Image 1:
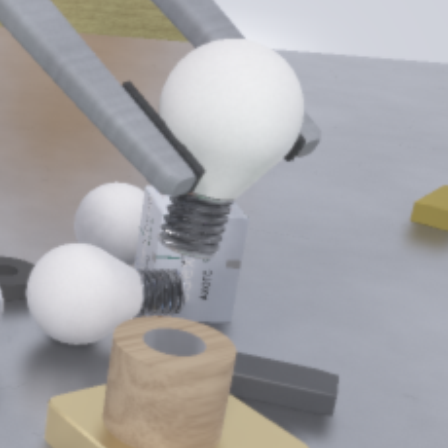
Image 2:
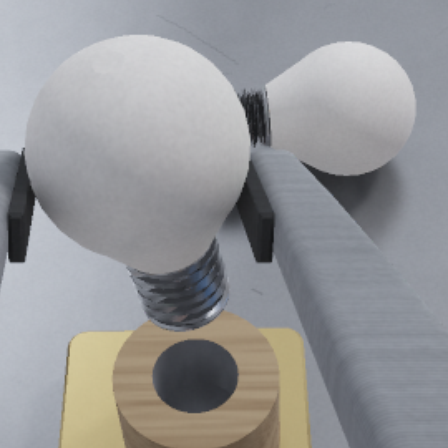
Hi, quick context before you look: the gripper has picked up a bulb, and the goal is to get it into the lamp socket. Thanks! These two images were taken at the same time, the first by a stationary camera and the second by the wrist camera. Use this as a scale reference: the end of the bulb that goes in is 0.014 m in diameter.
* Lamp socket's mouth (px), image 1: (174, 341)
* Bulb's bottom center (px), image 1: (186, 247)
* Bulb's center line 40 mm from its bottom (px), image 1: (242, 71)
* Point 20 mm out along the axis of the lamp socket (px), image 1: (186, 261)
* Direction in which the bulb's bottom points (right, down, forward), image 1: [-0.23, 0.91, 0.33]
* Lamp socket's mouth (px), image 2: (195, 375)
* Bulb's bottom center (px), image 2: (186, 297)
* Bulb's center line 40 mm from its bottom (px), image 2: (121, 100)
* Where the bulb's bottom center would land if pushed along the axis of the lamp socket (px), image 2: (195, 378)
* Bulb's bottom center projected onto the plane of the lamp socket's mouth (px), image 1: (172, 340)
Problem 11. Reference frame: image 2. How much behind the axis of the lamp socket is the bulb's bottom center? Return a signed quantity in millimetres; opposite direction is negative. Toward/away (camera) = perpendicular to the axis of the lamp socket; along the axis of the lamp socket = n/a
-0.7
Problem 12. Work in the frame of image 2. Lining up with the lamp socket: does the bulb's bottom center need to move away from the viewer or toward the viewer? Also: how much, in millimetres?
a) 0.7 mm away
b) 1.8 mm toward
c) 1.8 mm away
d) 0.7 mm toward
a
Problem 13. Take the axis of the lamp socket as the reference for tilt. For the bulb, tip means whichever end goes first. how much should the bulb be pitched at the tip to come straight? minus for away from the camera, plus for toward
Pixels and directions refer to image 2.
-4°
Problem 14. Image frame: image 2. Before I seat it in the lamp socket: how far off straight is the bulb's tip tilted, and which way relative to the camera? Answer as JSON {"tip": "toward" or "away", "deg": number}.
{"tip": "toward", "deg": 4}
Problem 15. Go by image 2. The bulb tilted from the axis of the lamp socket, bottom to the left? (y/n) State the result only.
No
